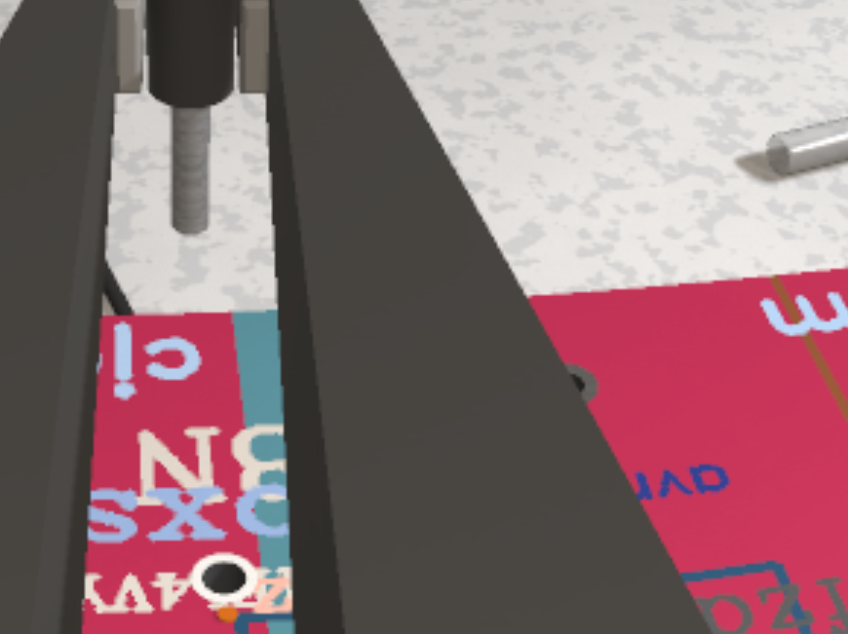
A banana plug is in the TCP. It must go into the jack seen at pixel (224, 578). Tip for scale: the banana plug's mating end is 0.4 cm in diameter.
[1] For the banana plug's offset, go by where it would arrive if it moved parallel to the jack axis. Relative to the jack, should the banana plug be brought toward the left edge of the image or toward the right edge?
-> It should be brought toward the right edge.
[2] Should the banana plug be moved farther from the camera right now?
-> No
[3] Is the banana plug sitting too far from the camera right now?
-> Yes
